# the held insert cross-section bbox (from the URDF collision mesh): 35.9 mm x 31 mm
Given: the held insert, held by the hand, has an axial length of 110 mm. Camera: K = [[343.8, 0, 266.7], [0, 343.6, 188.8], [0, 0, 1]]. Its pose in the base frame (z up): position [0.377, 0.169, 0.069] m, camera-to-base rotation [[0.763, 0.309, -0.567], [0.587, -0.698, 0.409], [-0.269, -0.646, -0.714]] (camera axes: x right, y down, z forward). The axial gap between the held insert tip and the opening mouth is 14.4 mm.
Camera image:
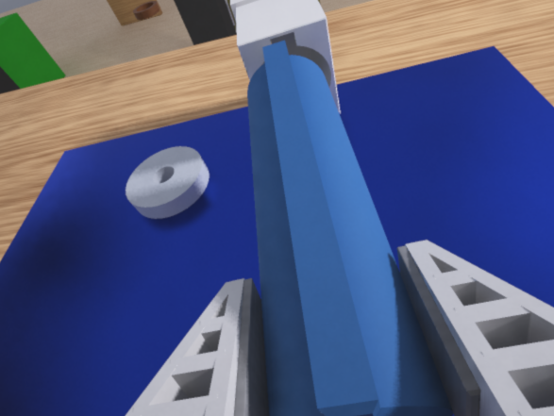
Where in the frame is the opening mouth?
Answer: [293, 83]

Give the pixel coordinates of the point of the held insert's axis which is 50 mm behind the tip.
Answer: [306, 183]

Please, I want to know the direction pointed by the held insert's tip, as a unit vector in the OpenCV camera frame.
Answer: [-0.08, -0.73, 0.68]

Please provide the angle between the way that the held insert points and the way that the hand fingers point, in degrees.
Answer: 15.9 deg

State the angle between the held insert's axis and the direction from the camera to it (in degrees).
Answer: 31.7 deg

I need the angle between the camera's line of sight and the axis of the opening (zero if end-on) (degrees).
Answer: 30.7 deg

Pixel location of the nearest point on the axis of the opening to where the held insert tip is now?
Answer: [298, 101]

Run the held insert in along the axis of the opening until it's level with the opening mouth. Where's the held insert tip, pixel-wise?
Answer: [282, 73]

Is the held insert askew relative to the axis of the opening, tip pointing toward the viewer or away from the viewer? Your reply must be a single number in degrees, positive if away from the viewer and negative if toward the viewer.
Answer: 0.0

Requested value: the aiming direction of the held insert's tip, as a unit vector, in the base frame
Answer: [-0.67, 0.74, 0.00]

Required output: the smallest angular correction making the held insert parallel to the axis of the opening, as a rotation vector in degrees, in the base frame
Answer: [0, 0, 0]

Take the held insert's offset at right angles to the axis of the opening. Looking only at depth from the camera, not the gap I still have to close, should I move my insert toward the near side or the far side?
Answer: Toward the far side.

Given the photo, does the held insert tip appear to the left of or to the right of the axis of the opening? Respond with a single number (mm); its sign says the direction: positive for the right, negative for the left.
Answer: -3.6

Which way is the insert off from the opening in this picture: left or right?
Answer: left
